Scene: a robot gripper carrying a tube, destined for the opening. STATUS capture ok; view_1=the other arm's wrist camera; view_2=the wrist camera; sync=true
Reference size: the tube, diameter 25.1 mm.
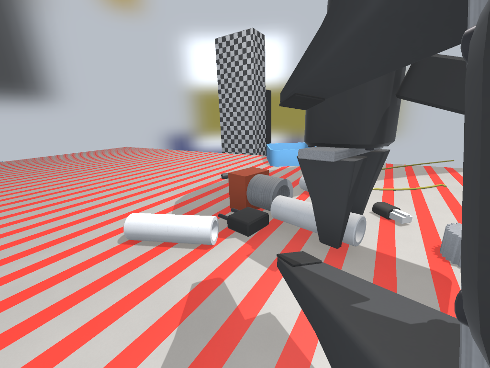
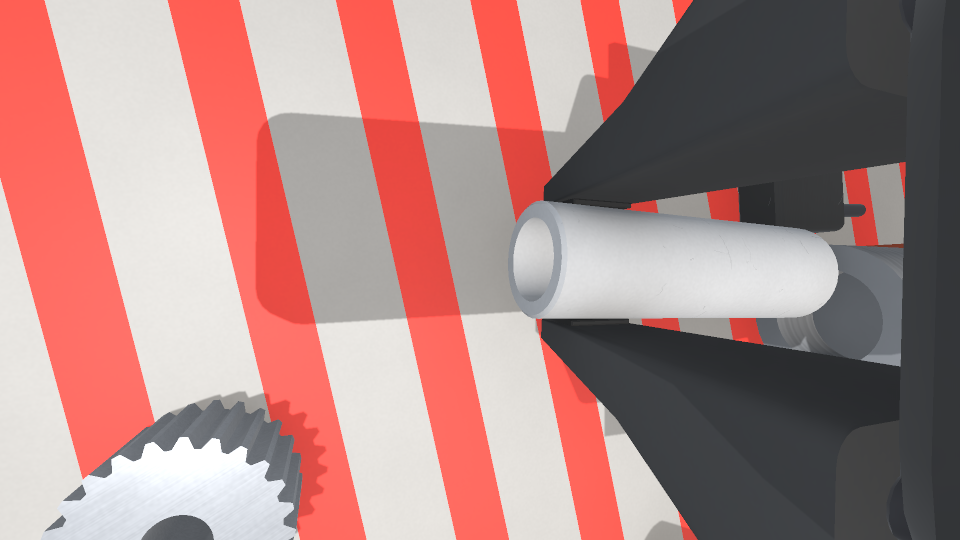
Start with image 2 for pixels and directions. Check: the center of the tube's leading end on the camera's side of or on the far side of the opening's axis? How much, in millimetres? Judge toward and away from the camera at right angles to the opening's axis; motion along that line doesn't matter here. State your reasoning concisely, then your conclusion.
Image 2: tip at (787, 272), opening at (824, 317)
Image 1: tip at (278, 207), opening at (283, 196)
Let g be the gap along the axis, d the offset away from image 2's camera, and s the offset downward in image 2
s ≈ -12.1 mm
In image 2 it looks 6.6 mm out along the axis: 0.53 g + 0.85 d + 0.07 s = 6.6
In image 1 it looks -1.9 mm out along the axis: 0.83 g + 0.25 d + 0.49 s = -1.9
Solving: g = 2.7 mm, d = 7.1 mm
Answer: Far side, 7.1 mm

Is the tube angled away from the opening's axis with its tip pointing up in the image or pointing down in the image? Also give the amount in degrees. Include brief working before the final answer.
Tip at (787, 272)
50 mm back along its center line: (646, 265)
If it were straight, that would be at (641, 270)
The difference has a component of 4.8 px up in the image
At about 4.16 px/mm, that's 4.8 / 4.16 = 1.2 mm
Its tail end leans asin(1.2 / 50) = 1° that way, so its tip points down in the image
Answer: Down, 1°

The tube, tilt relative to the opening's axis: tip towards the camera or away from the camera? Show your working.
If it were straight, the tube would be seen about 35° from end-on
It's seen about 33° from end-on
Its tail end leans 35 - 33 = 2° towards the camera, so its tip points away from the camera
Answer: Away
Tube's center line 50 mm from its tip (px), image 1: (323, 220)
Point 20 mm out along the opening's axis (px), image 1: (299, 201)
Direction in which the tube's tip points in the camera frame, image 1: [-0.68, -0.16, 0.72]
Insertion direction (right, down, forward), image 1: [-0.70, -0.18, 0.69]
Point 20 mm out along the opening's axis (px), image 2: (769, 318)
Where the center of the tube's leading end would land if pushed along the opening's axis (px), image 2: (794, 272)
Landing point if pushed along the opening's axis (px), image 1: (276, 206)

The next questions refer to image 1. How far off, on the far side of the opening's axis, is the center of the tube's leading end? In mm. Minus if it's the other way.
-7.4
